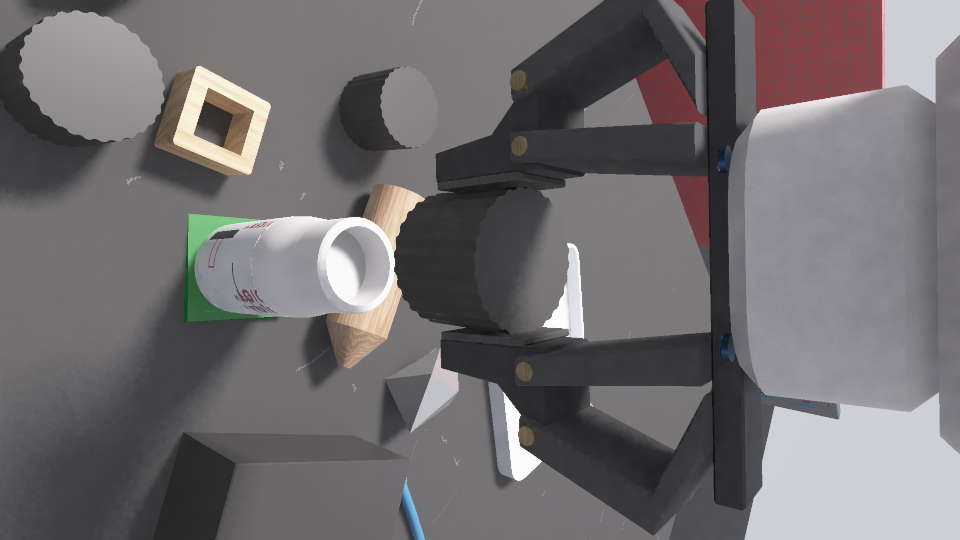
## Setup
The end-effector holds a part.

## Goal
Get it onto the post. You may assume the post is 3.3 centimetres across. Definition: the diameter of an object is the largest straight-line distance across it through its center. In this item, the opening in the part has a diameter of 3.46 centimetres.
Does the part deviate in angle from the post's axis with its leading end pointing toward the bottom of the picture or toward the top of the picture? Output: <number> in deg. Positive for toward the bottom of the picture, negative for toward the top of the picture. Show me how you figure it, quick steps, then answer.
Leading end at (445, 258)
30 mm back along its center line: (523, 261)
If it were straight, that would be at (530, 256)
The difference has a component of 5.1 px toward the bottom of the picture
At about 3.85 px/mm, that's 5.1 / 3.85 = 1.3 mm
Its rear end leans asin(1.3 / 30) = 2° that way, so its leading end points toward the top of the picture
Answer: -2
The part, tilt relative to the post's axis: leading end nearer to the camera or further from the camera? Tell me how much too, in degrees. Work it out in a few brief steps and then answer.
Leading end at (445, 258)
30 mm back along its center line: (523, 261)
If it were straight, that would be at (530, 256)
The difference has a component of 5.8 px nearer to the camera
At about 2.18 px/mm, that's 5.8 / 2.18 = 2.7 mm
Its rear end leans asin(2.7 / 30) = 5° that way, so its leading end points further from the camera
Answer: 5° further
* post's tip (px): (359, 265)
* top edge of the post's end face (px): (358, 219)
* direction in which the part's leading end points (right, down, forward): [-0.72, -0.04, 0.70]
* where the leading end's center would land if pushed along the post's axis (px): (359, 261)
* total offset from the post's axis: 1.6 mm
